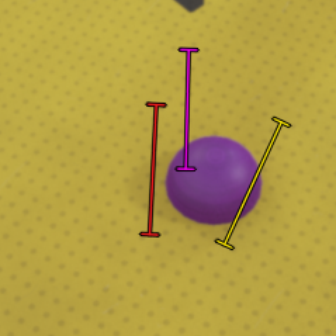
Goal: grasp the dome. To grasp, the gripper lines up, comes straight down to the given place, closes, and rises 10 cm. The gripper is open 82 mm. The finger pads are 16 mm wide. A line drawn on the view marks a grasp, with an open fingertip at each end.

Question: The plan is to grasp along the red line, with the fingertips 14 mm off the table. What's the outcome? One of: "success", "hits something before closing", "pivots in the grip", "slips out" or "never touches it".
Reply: never touches it
